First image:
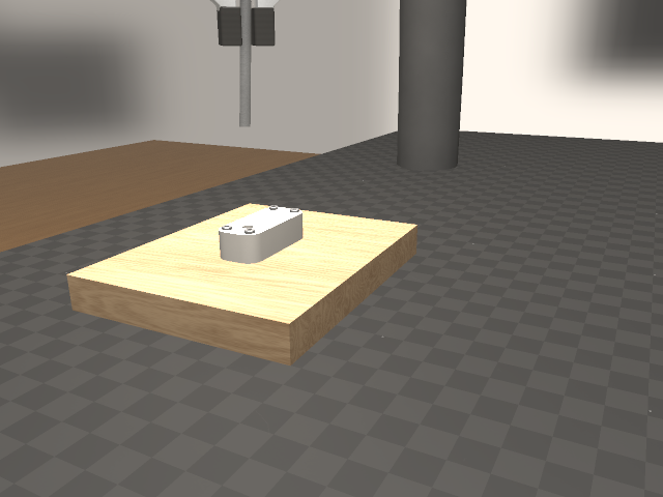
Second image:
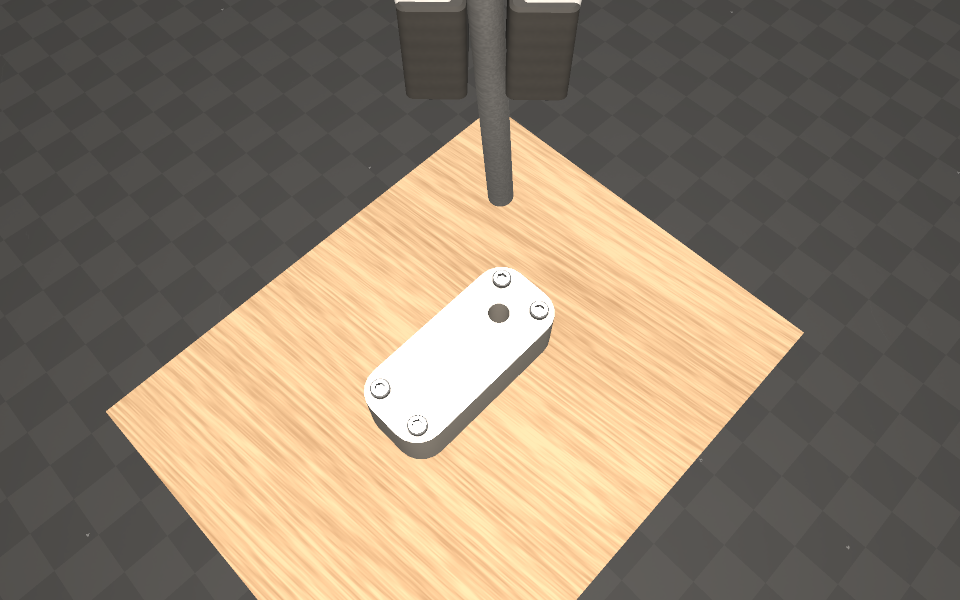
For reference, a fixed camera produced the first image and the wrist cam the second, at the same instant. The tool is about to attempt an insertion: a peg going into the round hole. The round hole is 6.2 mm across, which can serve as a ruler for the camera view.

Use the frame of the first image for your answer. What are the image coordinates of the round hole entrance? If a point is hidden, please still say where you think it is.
[247, 226]
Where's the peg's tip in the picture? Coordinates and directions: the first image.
[244, 126]
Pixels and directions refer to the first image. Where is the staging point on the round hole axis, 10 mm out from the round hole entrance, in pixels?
[246, 209]
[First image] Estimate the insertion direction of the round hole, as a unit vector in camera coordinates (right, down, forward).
[0.00, 0.95, 0.32]
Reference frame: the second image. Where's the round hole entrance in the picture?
[498, 313]
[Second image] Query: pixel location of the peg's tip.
[500, 195]
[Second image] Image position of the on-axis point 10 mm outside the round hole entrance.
[499, 296]
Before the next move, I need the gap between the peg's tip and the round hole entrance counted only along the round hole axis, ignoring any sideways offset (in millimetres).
54 mm
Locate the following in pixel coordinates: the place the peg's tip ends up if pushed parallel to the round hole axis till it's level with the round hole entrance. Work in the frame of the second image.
[495, 308]
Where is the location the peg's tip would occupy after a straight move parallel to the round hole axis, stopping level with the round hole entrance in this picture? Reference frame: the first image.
[250, 227]
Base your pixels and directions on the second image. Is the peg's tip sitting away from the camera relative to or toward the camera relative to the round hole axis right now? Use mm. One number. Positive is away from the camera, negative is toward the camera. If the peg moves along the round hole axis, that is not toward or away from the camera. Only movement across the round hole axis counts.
1
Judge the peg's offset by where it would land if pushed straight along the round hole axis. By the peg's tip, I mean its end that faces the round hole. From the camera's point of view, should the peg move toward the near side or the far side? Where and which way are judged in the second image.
Toward the near side.
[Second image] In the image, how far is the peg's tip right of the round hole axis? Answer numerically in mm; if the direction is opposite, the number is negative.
-1
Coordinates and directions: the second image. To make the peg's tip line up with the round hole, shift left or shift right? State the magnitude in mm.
right, 1 mm
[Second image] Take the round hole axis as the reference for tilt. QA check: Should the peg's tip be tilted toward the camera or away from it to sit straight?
The tip should be tilted 4° toward the camera.
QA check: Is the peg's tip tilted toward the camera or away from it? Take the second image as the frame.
The tip is tilted 4° away from the camera.
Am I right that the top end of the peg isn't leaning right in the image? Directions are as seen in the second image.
Yes
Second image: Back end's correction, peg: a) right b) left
a
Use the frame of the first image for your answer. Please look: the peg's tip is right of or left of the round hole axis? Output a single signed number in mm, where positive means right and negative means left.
1
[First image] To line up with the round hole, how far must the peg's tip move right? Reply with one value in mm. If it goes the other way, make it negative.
-1
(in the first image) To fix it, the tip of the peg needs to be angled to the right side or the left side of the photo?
It needs to be angled to the right side.
